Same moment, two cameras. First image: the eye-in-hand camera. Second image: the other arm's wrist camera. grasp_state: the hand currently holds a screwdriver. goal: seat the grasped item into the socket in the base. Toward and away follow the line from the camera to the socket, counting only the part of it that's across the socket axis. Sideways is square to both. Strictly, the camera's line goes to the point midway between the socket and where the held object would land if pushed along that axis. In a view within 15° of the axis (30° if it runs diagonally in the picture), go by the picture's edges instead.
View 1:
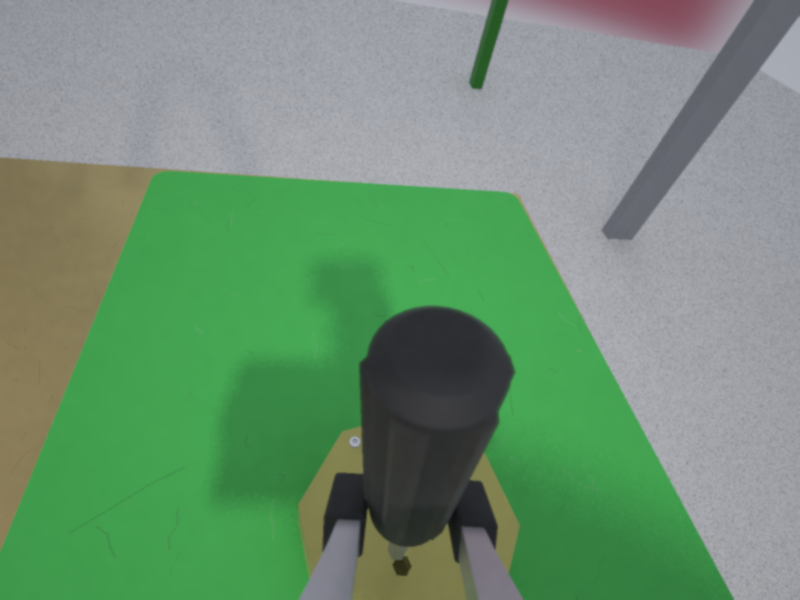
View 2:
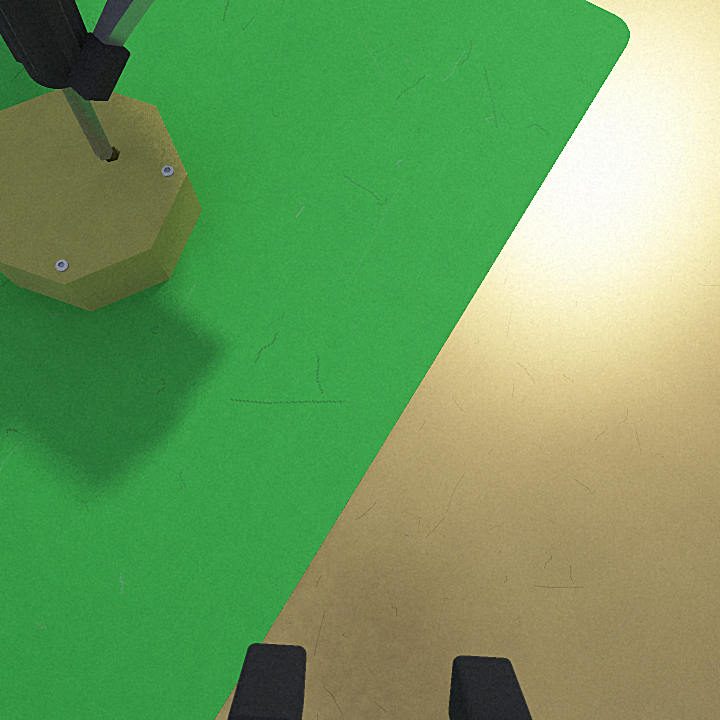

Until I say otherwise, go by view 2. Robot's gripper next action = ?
Swing the screwdriver's tail end 3° to the left and 6° away from the viewer, pivoting on its tip. Move the screwdriver 2.2 mm to the right and 4.2 mm away from the viewer. Then push it straight in.
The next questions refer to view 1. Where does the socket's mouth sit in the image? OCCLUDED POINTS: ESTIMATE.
(402, 565)
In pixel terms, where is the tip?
(396, 550)
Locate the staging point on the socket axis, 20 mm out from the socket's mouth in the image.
(411, 554)
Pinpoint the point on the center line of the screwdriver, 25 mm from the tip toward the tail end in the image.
(400, 534)
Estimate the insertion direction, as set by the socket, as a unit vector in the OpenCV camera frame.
[-0.16, 0.65, 0.74]
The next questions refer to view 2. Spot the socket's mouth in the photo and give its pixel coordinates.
(111, 154)
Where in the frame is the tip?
(104, 153)
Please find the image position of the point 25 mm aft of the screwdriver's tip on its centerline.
(87, 119)
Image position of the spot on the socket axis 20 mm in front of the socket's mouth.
(94, 125)
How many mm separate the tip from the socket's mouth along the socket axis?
8.0 mm
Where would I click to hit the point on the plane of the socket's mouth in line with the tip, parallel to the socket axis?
(110, 164)
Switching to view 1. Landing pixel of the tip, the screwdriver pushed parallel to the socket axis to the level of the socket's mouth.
(393, 555)
